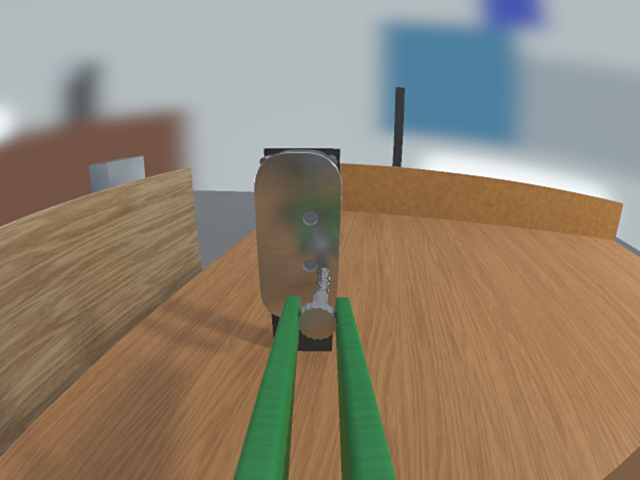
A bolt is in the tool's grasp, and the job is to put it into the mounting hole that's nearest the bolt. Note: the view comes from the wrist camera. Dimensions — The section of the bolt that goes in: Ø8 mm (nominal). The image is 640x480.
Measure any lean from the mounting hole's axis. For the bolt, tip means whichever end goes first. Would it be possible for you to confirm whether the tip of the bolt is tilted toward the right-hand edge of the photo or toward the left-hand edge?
It is tilted toward the right-hand edge.

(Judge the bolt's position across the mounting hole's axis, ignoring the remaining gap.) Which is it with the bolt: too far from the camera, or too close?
Too far from the camera, 3.9 mm.

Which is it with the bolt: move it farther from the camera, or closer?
Move it closer to the camera, 3.9 mm.

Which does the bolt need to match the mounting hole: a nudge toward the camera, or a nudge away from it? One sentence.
It needs a nudge toward the camera.

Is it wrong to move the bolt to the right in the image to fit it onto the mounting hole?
Yes

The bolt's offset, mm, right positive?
8.6 mm
